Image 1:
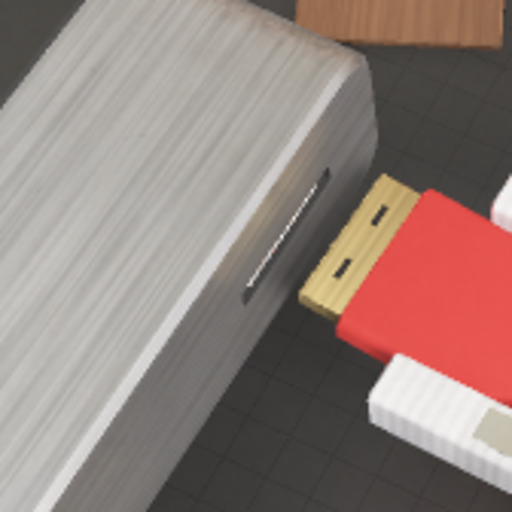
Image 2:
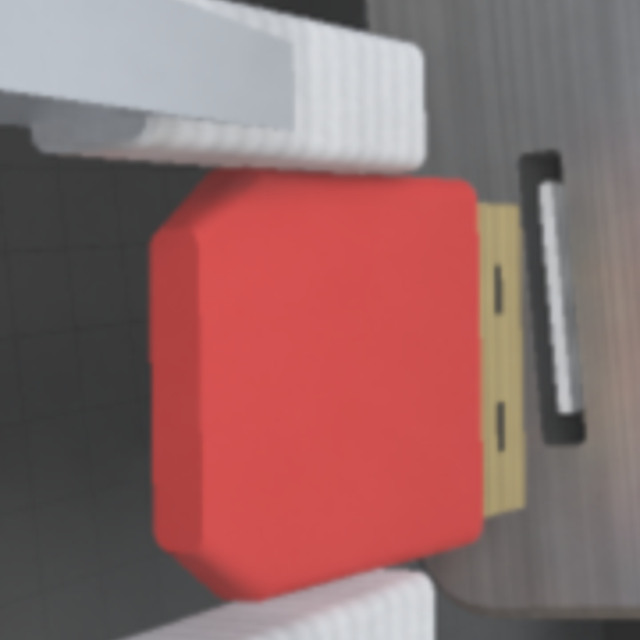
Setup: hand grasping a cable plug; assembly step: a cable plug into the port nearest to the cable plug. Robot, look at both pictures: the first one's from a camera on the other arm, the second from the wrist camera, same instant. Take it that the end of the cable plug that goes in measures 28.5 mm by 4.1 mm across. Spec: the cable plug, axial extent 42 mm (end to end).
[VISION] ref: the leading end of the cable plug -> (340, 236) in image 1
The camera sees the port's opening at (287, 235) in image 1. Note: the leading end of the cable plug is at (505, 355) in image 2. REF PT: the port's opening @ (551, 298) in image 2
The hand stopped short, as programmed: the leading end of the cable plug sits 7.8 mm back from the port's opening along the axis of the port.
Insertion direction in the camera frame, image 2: [0.40, 0.00, 0.92]
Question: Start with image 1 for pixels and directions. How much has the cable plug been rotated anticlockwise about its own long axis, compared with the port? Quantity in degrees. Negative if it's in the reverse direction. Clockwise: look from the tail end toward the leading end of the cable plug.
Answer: -4
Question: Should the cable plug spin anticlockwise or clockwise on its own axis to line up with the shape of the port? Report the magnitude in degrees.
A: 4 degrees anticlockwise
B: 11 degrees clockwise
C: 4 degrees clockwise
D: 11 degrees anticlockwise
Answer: A
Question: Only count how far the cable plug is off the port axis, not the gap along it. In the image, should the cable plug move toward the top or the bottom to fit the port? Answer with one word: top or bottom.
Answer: bottom
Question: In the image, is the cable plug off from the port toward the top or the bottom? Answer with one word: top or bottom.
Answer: top
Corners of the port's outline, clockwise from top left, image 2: (516, 154), (561, 148), (587, 444), (542, 447)
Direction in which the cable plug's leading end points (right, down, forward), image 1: [-0.87, -0.48, 0.12]
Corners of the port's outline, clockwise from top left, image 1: (328, 165), (331, 178), (244, 308), (241, 295)
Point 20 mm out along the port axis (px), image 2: (453, 305)
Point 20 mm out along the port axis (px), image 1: (385, 284)
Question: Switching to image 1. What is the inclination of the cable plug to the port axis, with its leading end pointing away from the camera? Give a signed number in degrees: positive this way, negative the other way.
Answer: -6
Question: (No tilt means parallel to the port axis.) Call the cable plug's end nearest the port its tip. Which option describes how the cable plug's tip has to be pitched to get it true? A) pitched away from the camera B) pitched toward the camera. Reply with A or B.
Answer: A
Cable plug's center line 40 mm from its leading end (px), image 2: (197, 388)
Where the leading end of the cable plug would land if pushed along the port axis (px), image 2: (540, 350)
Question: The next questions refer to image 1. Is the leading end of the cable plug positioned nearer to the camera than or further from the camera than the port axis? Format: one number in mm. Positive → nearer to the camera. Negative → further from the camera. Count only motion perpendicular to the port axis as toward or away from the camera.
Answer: -3.5
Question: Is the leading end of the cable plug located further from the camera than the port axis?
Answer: Yes
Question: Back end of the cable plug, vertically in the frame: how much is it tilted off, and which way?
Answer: 3°, down
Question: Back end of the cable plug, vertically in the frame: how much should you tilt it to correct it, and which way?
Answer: 3°, up
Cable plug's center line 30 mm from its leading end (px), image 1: (487, 319)
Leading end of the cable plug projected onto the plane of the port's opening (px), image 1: (303, 217)
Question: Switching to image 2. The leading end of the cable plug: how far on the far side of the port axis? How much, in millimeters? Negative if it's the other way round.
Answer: 1.8
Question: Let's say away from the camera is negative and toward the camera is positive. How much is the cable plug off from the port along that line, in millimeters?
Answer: -1.8 mm
